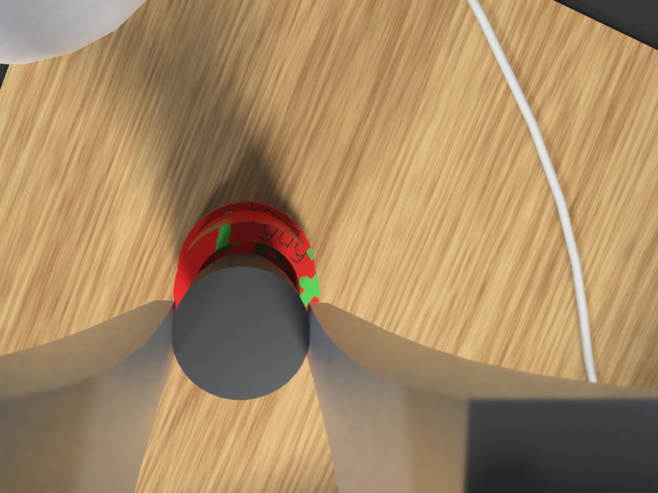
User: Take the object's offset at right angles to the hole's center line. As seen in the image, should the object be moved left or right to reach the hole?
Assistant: Right
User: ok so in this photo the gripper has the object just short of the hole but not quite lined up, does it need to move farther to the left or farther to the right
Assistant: farther to the right
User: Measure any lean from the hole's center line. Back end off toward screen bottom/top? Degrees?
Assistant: Toward screen bottom, 2°
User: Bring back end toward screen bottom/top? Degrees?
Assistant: Toward screen top, 2°
